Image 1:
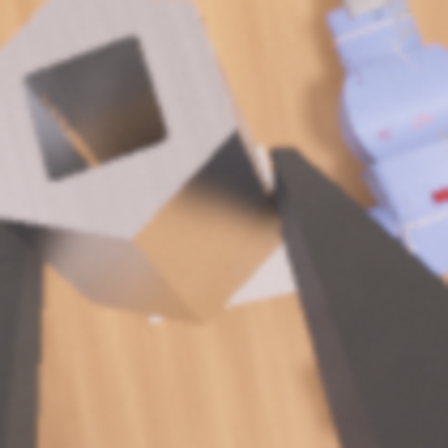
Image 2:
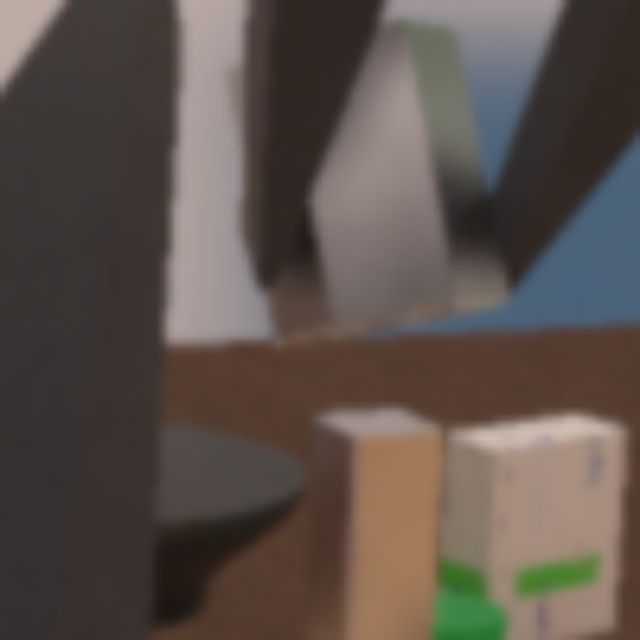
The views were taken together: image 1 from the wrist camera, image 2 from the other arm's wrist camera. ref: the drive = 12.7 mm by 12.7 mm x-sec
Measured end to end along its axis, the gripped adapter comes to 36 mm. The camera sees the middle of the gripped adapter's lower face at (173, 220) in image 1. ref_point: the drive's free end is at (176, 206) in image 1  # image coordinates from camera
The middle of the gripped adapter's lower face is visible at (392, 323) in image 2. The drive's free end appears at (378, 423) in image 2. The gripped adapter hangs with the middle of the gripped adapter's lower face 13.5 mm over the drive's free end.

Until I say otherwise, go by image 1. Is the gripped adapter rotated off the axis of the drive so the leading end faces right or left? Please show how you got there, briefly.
Leading end at (173, 220)
30 mm back along its center line: (108, 129)
If it were straight, that would be at (153, 206)
The difference has a component of 46.0 px left
At about 9.57 px/mm, that's 46.0 / 9.57 = 4.8 mm
Its rear end leans asin(4.8 / 30) = 9° that way, so its leading end points right
Answer: Right

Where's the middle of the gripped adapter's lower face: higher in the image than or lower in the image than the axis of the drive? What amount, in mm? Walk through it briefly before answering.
Leading end at (173, 220), drive at (176, 206)
Gap along the axis ≈ 13.5 mm
Pushed straight on, it lands at (180, 225)
Its miss has a component of 18.4 px down in the image
Scale that way ≈ 7.06 px/mm
Offset = 18.4 / 7.06 = 2.6 mm
Answer: Lower, 2.6 mm

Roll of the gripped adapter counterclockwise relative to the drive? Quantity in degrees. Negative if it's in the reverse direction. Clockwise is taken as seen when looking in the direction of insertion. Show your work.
Across its leading end, its midline runs from (79, 253) to (269, 186)
Matched to the drive, that would run from (78, 244) to (272, 195)
So it's rolled about 5° counterclockwise
Answer: +5

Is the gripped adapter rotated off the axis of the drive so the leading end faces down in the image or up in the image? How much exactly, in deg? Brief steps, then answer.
Leading end at (173, 220)
30 mm back along its center line: (108, 129)
If it were straight, that would be at (153, 206)
The difference has a component of 79.4 px up in the image
At about 9.49 px/mm, that's 79.4 / 9.49 = 8.4 mm
Its rear end leans asin(8.4 / 30) = 16° that way, so its leading end points down in the image
Answer: Down, 16°
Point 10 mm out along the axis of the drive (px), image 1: (171, 202)
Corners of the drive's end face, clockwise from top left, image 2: (311, 415), (398, 409), (446, 430), (356, 437)
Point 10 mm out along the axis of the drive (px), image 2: (381, 346)
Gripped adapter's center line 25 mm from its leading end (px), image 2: (355, 130)
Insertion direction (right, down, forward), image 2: [-0.04, 1.00, 0.04]
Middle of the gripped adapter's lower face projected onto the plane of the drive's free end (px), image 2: (387, 427)

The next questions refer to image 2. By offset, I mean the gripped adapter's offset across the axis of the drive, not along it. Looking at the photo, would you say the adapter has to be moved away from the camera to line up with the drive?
Yes

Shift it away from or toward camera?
Away
